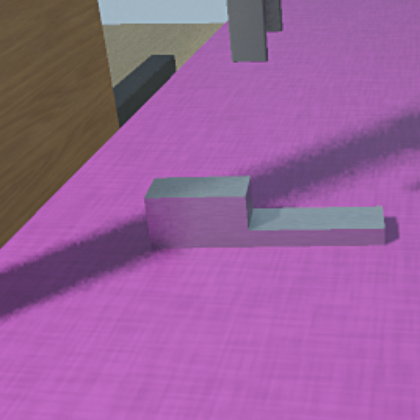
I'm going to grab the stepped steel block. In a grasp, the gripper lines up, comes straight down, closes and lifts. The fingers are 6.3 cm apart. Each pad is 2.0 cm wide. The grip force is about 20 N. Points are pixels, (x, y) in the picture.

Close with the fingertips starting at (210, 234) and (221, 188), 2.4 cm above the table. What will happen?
It's held firmly, and lifts cleanly.
